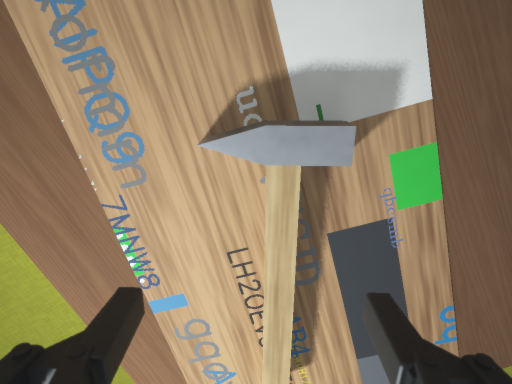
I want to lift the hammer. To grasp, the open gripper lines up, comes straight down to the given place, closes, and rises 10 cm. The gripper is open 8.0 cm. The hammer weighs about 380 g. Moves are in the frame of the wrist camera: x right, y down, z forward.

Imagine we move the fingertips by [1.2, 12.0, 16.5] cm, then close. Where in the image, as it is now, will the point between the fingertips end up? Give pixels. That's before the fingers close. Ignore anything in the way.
[268, 376]

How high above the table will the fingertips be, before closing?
0.3 cm

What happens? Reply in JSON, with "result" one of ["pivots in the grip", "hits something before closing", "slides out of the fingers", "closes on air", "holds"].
{"result": "pivots in the grip"}
